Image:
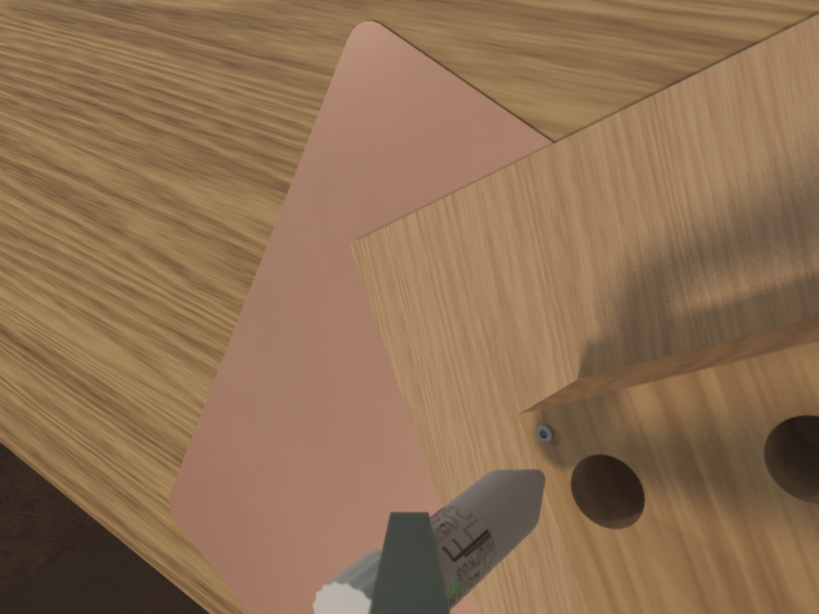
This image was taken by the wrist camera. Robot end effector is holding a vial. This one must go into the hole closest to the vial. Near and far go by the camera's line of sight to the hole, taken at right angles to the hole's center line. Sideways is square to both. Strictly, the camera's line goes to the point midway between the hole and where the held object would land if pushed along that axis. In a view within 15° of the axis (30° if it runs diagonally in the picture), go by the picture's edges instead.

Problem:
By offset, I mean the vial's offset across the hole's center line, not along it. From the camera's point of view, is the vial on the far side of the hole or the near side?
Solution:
The far side

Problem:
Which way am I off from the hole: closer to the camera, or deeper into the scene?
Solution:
Deeper into the scene.

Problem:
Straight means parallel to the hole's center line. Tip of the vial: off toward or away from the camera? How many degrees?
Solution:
Toward, 3°

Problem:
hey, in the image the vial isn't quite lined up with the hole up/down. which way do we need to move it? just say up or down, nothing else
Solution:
down

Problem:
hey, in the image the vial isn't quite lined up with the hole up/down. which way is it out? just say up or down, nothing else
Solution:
up

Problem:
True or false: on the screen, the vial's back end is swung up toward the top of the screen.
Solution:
False
